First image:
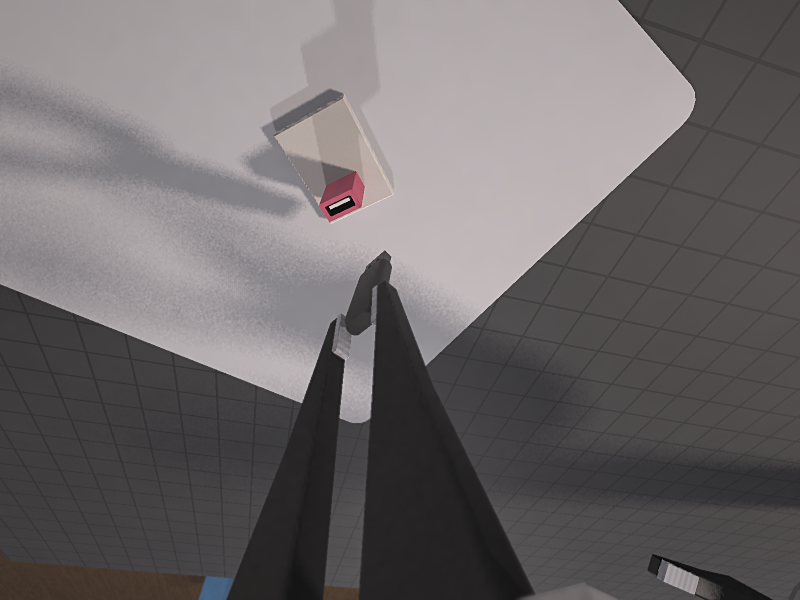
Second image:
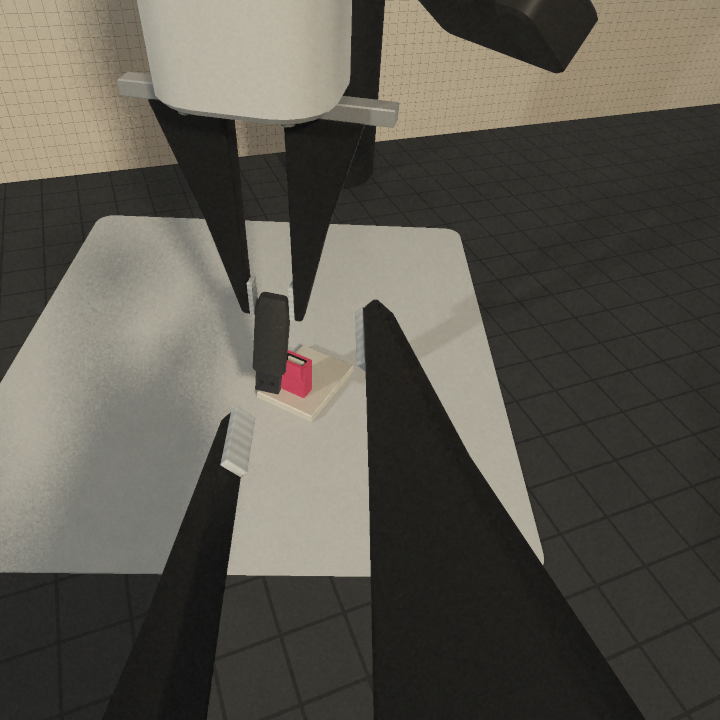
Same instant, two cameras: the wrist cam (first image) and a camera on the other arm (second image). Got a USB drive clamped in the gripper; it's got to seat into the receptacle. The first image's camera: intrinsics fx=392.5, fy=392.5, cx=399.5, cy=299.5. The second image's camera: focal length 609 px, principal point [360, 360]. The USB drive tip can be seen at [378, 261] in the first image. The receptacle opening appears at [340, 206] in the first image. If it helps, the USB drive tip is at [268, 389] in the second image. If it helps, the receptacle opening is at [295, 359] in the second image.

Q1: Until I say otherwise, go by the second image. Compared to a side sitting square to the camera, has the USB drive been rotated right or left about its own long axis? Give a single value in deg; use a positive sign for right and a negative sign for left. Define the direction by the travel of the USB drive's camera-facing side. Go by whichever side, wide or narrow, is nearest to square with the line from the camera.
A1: -15
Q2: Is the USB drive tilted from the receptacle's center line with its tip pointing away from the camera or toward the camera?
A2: Toward
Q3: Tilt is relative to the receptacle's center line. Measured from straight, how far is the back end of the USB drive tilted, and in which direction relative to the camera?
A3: 8°, away from the camera
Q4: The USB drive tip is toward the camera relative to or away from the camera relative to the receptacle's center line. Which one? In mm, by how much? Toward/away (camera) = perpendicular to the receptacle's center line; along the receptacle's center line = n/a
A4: 25.8 mm toward
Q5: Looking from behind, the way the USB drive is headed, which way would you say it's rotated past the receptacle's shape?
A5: Counterclockwise.
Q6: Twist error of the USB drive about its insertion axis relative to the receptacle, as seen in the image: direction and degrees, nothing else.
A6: counterclockwise 18°
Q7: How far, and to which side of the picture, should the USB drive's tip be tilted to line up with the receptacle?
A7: 6° to the right
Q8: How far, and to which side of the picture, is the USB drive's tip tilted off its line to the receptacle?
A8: 6° to the left
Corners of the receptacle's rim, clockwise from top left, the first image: [324, 207], [350, 194], [356, 205], [330, 216]
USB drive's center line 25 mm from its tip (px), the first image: [371, 286]
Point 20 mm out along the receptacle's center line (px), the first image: [334, 228]
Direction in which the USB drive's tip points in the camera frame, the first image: [0.06, -0.48, 0.87]
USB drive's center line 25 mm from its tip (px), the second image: [270, 347]
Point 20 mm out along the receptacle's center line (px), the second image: [294, 330]
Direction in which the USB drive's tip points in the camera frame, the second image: [-0.13, 0.82, 0.55]
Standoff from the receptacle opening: 4.1 mm
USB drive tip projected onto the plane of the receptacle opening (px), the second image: [268, 395]
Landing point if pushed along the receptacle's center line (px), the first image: [379, 256]
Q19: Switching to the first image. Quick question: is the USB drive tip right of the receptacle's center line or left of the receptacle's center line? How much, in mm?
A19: 20.2 mm right
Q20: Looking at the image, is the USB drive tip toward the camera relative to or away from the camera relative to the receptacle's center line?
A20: Away
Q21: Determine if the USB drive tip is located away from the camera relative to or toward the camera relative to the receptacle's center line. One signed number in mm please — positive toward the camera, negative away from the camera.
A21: -21.6
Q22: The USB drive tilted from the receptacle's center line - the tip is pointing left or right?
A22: Right
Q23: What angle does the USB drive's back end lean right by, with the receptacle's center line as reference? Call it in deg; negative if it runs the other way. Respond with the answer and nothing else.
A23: -6
